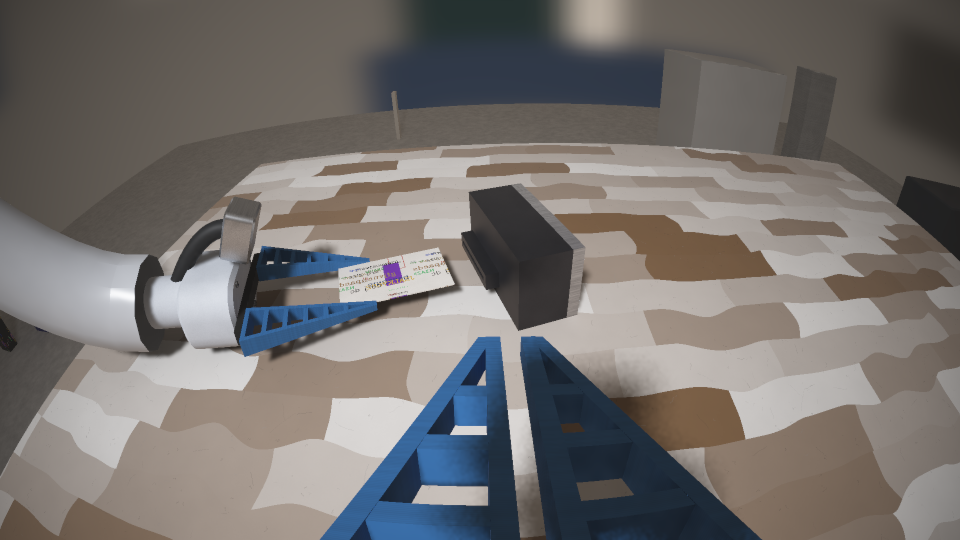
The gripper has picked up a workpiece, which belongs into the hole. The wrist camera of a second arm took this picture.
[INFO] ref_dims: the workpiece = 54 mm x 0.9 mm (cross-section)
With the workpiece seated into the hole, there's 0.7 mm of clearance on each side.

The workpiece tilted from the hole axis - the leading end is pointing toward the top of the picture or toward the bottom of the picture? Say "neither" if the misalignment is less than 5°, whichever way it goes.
neither
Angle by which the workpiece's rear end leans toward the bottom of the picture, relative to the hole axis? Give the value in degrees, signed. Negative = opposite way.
-0.1
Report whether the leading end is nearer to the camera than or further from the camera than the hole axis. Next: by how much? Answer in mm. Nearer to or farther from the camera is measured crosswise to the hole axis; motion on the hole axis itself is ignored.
Hard to tell from this view: probably between 4.0 mm nearer and 12.0 mm further. I'd look again from closer, or from another side.
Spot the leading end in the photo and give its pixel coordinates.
(446, 264)
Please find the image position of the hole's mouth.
(472, 259)
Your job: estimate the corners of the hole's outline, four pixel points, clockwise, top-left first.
(463, 241), (483, 277), (483, 279), (463, 243)
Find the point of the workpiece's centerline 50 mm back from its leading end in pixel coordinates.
(384, 278)
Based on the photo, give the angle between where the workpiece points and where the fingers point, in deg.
8.1°
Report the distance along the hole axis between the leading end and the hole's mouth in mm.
21.9 mm
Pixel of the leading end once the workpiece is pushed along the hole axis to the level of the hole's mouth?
(472, 259)
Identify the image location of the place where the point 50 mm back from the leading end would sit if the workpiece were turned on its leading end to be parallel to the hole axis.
(384, 278)
